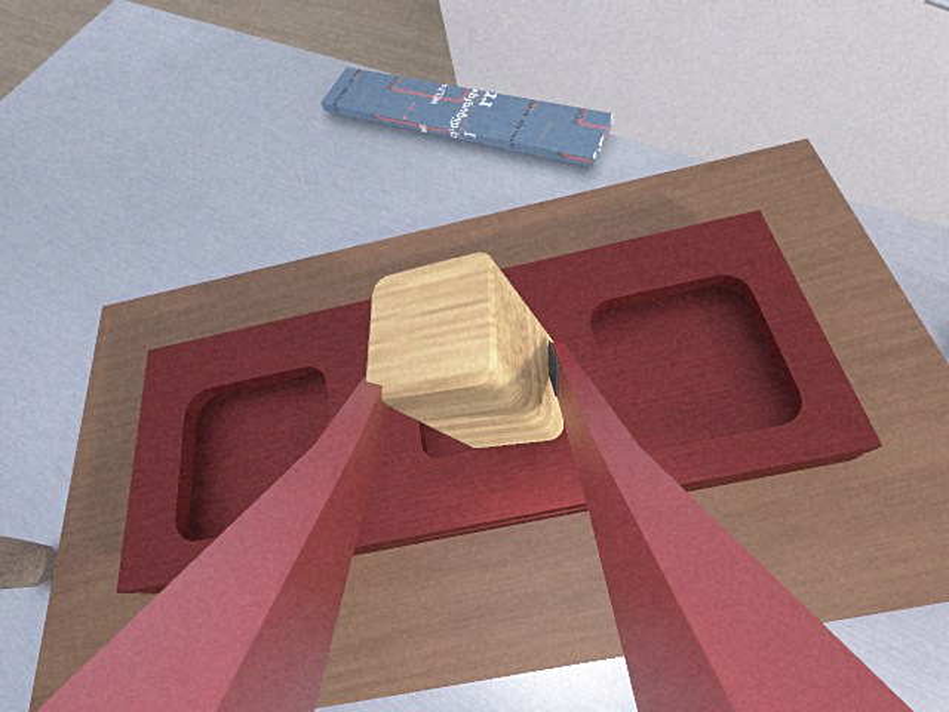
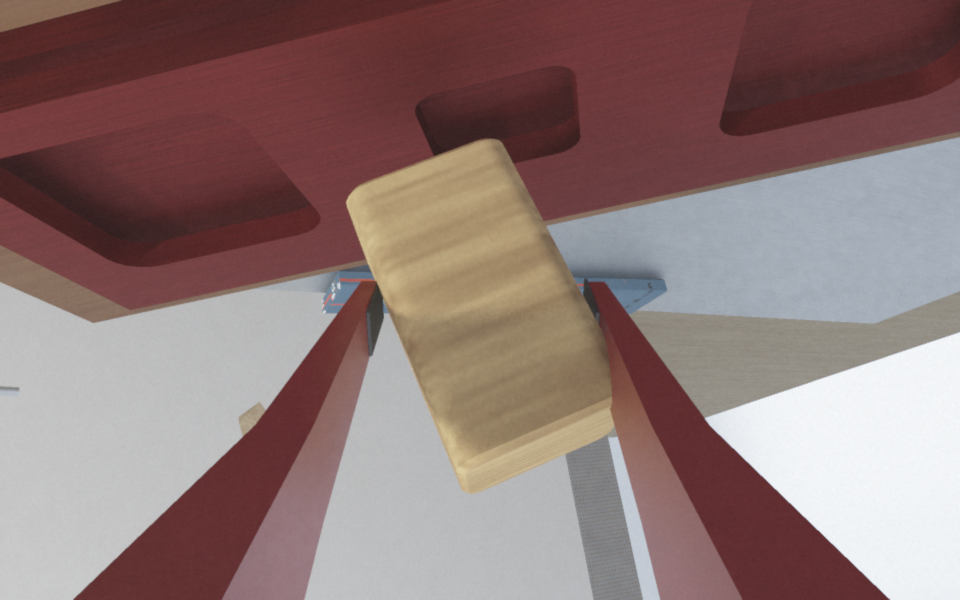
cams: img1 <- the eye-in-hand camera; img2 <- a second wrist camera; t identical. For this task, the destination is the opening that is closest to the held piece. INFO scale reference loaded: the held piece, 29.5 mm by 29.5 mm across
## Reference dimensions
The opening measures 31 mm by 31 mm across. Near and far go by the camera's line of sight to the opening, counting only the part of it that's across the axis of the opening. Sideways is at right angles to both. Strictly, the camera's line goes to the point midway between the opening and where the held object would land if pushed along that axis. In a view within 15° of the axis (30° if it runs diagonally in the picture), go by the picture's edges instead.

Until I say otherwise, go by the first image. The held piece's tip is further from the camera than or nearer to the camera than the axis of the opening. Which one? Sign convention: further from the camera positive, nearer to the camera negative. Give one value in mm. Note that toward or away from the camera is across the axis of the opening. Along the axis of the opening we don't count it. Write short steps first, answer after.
The first image: tip at x=511, y=394, opening at x=464, y=404
The second image: tip at x=428, y=201, opening at x=502, y=126
Let g be the gap along the axis, d the offset away from the first image's camera, and s the offset to the right in the first image
s ≈ 14.6 mm
In the first image it looks -3.9 mm out along the axis: 0.38 g + 0.92 d - 0.11 s = -3.9
In the second image it looks 10.8 mm out along the axis: 0.84 g + 0.53 d + 0.12 s = 10.8
Solving: g = 16.7 mm, d = -9.4 mm
=> -9.4
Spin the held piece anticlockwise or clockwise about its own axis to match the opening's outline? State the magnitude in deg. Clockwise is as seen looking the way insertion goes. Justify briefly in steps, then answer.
Across its tip, its midline runs from x=468, y=400 to x=558, y=387
Matched to the opening, that would run from x=468, y=407 to x=557, y=380
So it's rolled about 9° clockwise
=> 9° anticlockwise
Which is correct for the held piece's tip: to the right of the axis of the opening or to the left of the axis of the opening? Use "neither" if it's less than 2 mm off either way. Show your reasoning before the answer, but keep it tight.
Tip at x=511, y=394, opening at x=464, y=404
Gap along the axis ≈ 16.6 mm
Pushed straight in, it lands at x=516, y=412
Its miss has a component of 45.6 px to the right
Scale that way ≈ 3.13 px/mm
Offset = 45.6 / 3.13 = 14.6 mm
=> right
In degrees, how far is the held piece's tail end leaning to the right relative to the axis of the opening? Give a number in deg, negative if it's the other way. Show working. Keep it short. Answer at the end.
Tip at x=511, y=394
50 mm back along its center line: x=429, y=325
If it were straight, that would be at x=487, y=307
The difference has a component of 61.0 px to the left
At about 4.9 px/mm, that's 61.0 / 4.9 = 12.4 mm
Its tail end leans asin(12.4 / 50) = 14° that way, so its tip points to the right
=> -14
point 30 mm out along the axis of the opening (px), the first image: x=444, y=367
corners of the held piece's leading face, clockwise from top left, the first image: x=468, y=357, x=554, y=342, x=562, y=436, x=468, y=446
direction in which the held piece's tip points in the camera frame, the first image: [0.40, 0.35, 0.85]
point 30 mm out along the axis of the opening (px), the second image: x=528, y=261
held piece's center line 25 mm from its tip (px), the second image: x=481, y=314
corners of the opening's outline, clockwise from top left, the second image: x=408, y=99, x=575, y=60, x=581, y=148, x=444, y=179
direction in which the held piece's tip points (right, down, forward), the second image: [-0.40, -0.84, 0.36]
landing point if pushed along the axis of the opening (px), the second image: x=417, y=127
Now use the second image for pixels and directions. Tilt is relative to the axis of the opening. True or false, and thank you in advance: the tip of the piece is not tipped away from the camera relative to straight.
False
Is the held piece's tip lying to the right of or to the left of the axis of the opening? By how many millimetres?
16.6 mm left
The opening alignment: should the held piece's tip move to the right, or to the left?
right
